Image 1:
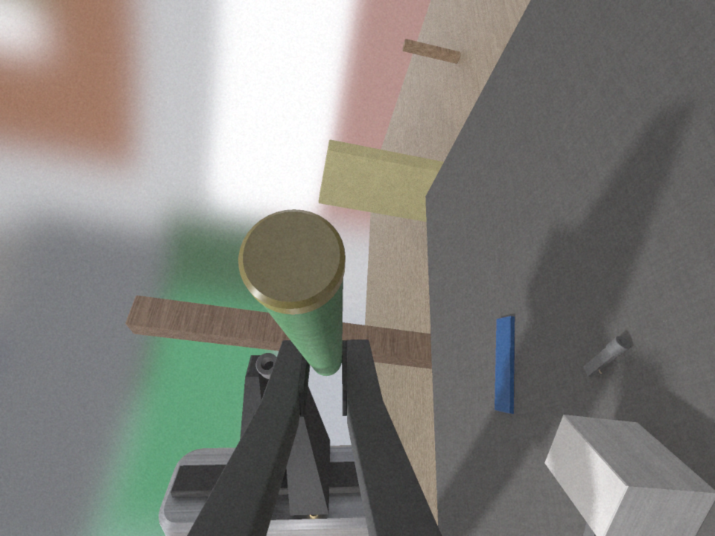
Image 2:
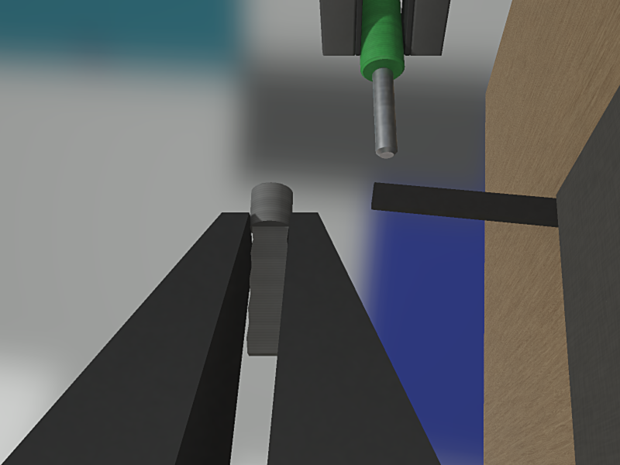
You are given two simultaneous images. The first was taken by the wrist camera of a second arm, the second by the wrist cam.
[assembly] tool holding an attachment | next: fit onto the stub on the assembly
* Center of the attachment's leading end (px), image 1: [267, 363]
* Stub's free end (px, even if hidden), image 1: [328, 366]
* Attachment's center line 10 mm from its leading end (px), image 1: [270, 368]
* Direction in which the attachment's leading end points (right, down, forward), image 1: [0.04, -0.42, -0.91]
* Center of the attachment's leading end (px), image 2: [272, 191]
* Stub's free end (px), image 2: [386, 155]
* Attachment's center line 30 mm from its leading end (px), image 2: [267, 316]
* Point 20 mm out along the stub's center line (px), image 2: [390, 235]
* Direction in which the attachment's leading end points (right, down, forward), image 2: [0.00, -0.91, 0.41]
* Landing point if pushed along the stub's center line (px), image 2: [273, 159]
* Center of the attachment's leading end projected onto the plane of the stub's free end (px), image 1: [263, 361]

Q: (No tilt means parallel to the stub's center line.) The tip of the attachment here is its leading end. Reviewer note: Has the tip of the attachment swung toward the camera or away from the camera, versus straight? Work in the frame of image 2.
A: The tip has swung 6° away from the camera.

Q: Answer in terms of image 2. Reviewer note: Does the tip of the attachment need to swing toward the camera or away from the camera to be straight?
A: The tip needs to swing 6° toward the camera.

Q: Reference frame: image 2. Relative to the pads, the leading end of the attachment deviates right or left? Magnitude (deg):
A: 0 deg

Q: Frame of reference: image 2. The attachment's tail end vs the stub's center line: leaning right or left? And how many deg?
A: 0 deg
